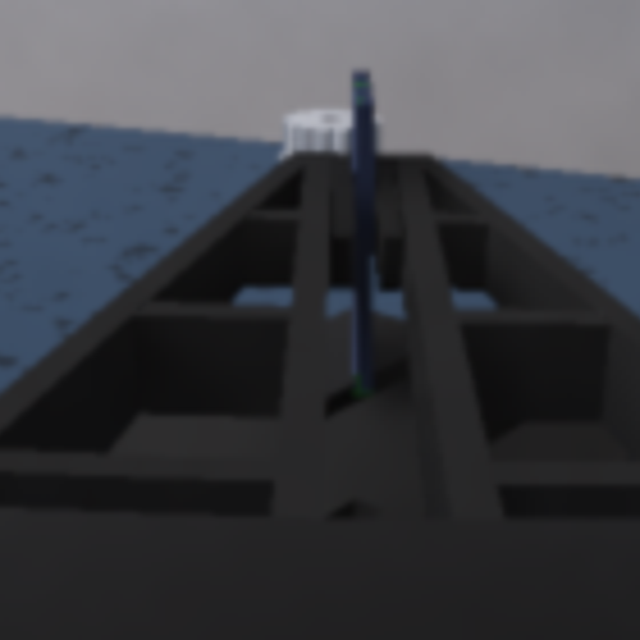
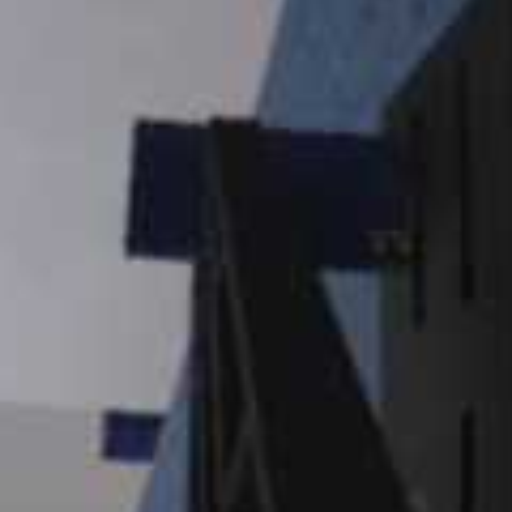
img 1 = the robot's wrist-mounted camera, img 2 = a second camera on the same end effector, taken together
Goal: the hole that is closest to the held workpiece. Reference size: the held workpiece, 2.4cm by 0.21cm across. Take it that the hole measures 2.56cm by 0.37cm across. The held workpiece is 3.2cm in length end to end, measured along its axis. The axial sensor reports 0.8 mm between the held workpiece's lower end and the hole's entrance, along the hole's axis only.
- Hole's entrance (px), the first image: (375, 382)
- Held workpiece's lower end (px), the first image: (361, 359)
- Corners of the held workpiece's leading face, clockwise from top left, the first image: (351, 327), (368, 327), (373, 396), (353, 396)
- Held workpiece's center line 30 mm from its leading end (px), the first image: (362, 103)
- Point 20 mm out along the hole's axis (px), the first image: (380, 213)
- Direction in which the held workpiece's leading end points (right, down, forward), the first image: [-0.01, 0.97, 0.25]
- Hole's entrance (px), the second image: (418, 217)
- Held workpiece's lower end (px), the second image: (401, 201)
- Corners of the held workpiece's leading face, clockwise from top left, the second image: (391, 135), (416, 261), (412, 275), (388, 149)
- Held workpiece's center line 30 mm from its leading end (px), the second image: (146, 184)
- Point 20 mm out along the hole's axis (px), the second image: (245, 210)
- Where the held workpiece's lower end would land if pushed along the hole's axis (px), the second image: (408, 201)
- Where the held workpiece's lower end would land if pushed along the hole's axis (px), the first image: (361, 365)
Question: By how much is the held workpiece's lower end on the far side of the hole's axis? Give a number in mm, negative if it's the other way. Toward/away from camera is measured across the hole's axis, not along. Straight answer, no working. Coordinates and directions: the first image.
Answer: 4.8
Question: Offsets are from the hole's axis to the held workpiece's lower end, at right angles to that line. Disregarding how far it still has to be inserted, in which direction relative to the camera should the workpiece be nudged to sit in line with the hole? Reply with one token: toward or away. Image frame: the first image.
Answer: toward
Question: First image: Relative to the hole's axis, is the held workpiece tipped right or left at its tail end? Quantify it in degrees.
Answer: Left, 1 degree
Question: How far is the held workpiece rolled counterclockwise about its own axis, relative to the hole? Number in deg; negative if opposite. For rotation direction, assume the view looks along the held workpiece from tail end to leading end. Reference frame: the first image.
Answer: 38
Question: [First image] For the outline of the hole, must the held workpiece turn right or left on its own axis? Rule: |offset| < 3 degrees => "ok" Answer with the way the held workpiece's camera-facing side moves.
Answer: Left
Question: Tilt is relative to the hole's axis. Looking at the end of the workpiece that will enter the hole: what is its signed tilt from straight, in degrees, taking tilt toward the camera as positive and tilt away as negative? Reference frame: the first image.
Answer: 3°
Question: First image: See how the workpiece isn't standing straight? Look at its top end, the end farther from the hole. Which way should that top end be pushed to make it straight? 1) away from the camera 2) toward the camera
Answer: 2
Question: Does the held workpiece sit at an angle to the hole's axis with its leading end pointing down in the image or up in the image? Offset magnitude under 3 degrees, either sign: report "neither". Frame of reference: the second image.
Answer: neither
